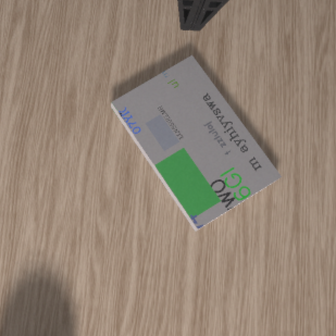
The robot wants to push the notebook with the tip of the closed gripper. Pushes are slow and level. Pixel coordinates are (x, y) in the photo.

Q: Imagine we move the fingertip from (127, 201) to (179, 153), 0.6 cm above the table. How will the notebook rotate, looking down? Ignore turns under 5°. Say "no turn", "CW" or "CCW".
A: no turn
